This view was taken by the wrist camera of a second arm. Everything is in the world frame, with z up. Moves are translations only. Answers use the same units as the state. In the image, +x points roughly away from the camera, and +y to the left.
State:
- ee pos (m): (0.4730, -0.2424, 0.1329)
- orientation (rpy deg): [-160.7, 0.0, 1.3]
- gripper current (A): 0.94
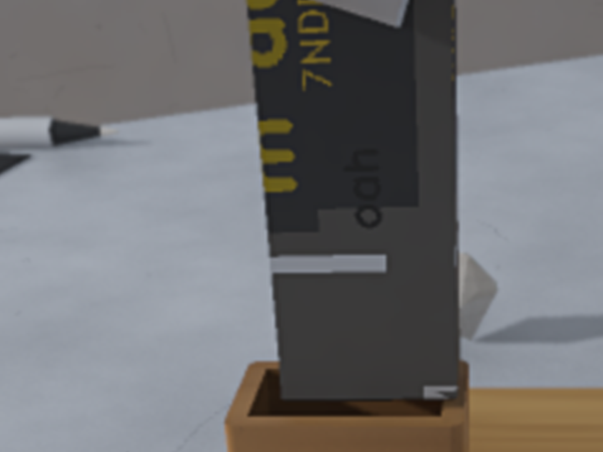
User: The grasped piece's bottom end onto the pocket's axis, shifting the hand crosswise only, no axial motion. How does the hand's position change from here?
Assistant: (-0.0004, 0.0034, 0.0000)
